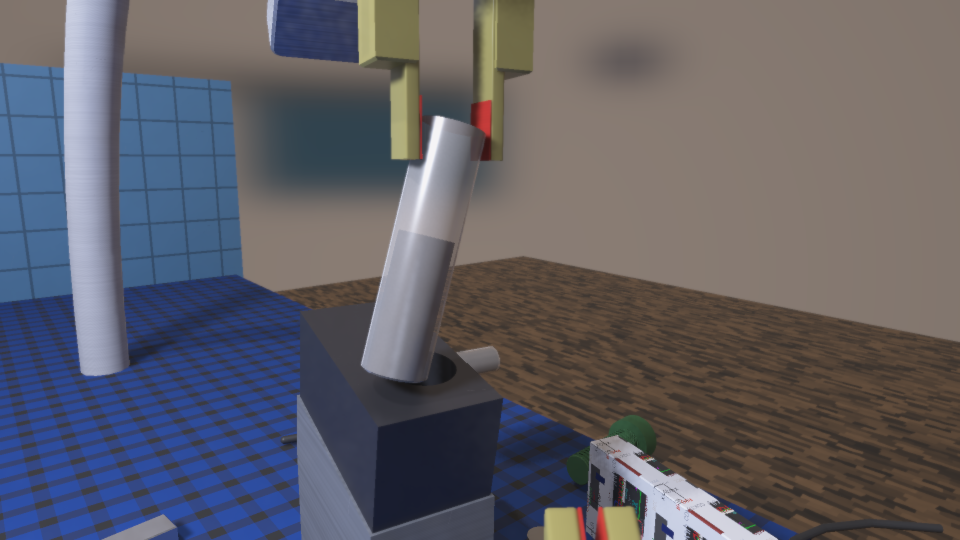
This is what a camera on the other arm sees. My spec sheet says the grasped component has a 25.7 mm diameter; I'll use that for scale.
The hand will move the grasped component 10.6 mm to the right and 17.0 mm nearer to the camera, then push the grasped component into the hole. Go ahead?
No. That move goes the wrong way. Swing the grasped component's back end 9 deg to the left and 18 deg nearer to the camera, pivoting on its tip. Move the grasped component 10.6 mm to the right and 17.0 mm further from the camera. Then slide it straight in.

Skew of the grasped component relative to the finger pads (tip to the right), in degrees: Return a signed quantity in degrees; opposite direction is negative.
-15
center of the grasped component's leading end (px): (393, 373)
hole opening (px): (421, 367)
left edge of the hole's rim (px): (385, 365)
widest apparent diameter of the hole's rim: 71 px
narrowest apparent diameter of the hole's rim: 35 px
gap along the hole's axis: 6.3 mm
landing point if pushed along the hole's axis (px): (393, 387)
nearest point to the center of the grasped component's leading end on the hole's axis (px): (422, 353)
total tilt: 20 deg
